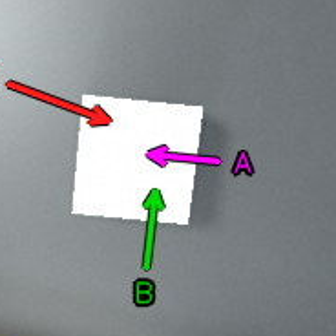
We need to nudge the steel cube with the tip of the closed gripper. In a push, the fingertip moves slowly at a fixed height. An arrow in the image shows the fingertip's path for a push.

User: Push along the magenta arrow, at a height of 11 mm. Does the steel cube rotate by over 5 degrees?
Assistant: No.
